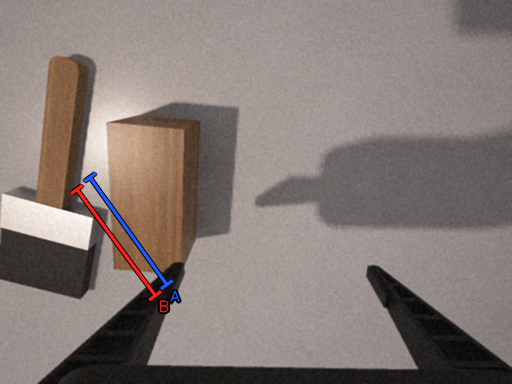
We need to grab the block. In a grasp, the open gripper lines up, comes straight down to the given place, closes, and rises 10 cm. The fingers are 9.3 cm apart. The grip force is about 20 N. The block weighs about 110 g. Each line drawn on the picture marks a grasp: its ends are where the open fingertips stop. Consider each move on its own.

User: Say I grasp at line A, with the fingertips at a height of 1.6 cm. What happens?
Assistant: It slips out of the fingers as they lift.

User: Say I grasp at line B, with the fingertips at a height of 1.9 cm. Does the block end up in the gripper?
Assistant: No
